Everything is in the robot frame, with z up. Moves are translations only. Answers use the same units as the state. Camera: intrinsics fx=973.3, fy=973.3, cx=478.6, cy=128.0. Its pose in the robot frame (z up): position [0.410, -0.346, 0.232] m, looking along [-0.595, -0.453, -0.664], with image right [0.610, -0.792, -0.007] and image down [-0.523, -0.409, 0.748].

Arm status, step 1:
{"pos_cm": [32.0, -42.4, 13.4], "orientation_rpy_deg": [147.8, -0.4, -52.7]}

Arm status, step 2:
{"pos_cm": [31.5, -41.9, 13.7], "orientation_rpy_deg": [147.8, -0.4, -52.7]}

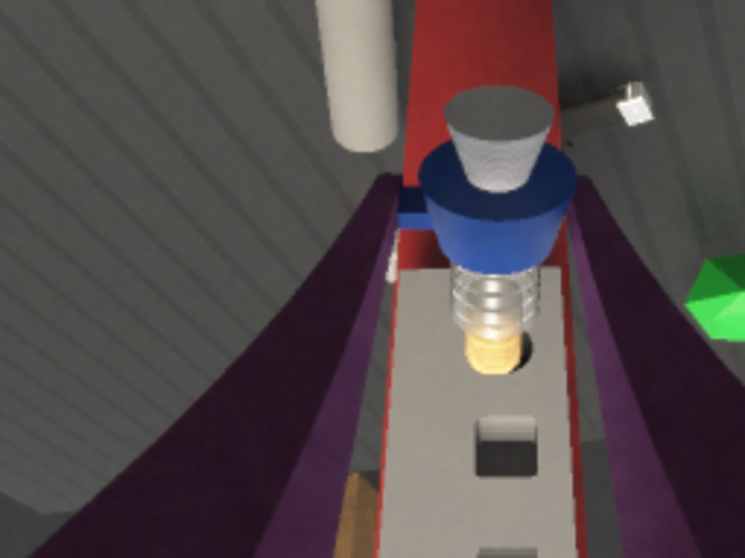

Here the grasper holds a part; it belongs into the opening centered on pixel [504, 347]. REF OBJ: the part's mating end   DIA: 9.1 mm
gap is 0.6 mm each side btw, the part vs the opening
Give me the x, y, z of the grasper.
[31.5, -41.9, 13.7]
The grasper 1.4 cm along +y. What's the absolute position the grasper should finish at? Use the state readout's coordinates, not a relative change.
[31.5, -40.5, 13.7]
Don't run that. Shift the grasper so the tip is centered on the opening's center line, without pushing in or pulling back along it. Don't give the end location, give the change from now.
[0.1, -0.1, -1.2]
